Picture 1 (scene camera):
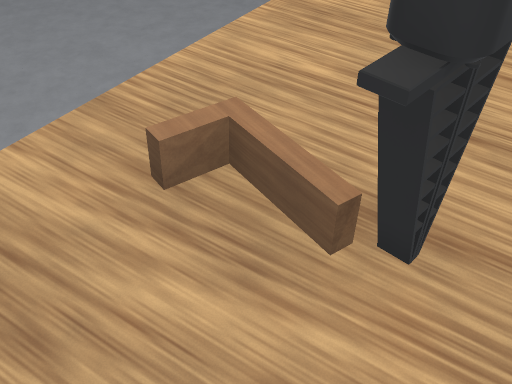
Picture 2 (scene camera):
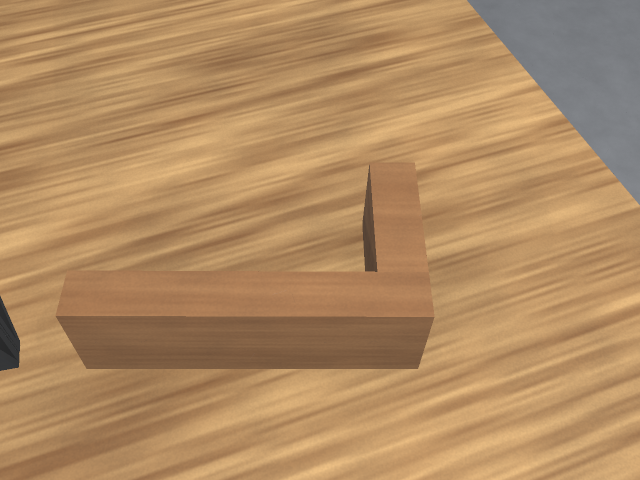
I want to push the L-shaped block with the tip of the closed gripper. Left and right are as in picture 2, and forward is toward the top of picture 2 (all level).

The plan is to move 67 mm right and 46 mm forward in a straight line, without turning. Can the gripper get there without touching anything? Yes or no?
No
